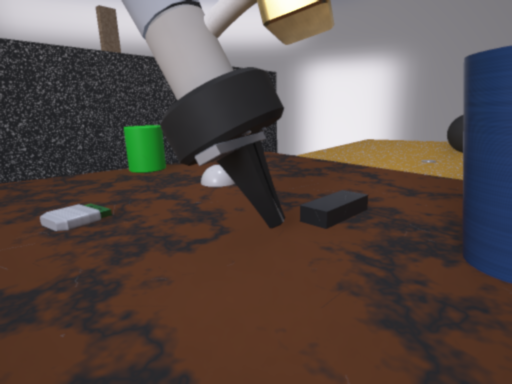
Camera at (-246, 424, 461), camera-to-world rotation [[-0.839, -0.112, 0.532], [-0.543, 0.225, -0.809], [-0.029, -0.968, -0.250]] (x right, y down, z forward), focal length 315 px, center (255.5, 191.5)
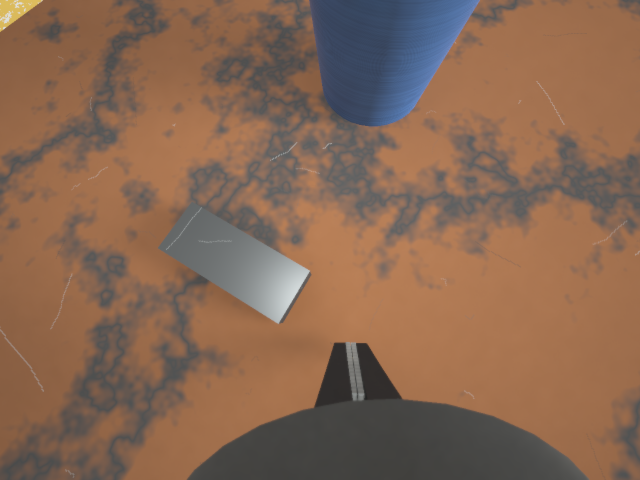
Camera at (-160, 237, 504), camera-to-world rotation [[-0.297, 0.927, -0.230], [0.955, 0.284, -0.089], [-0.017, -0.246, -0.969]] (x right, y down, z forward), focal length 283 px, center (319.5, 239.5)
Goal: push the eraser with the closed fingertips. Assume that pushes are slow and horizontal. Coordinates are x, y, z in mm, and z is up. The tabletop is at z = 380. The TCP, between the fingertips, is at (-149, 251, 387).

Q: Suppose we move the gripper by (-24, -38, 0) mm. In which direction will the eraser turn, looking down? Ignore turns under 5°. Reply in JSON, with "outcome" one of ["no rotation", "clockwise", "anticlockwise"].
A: {"outcome": "anticlockwise"}

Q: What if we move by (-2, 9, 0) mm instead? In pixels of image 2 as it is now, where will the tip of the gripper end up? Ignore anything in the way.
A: (374, 353)
